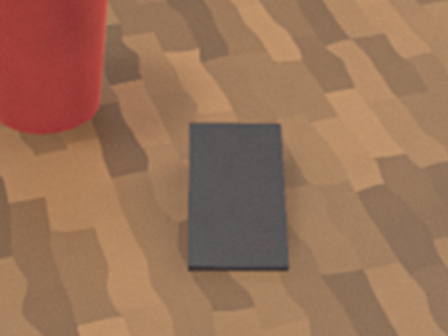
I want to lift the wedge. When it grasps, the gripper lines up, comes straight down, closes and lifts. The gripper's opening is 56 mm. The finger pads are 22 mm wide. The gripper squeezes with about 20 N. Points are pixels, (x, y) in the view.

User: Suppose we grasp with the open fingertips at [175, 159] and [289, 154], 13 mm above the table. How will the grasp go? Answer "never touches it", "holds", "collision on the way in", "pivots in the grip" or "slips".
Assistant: holds
